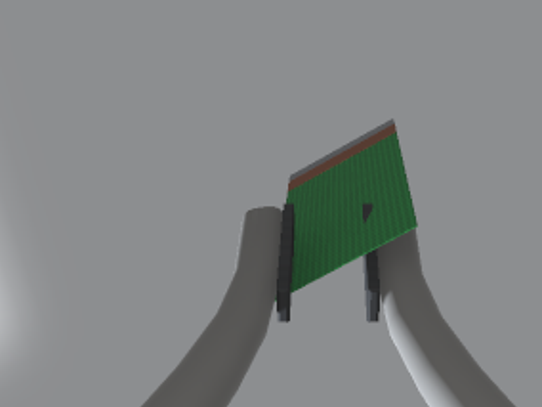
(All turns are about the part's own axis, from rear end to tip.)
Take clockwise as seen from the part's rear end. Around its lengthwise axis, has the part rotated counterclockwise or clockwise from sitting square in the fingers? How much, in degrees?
Counterclockwise, 31°
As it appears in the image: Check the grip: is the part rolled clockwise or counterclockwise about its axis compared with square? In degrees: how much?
Counterclockwise, 31°
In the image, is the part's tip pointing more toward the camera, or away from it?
Away
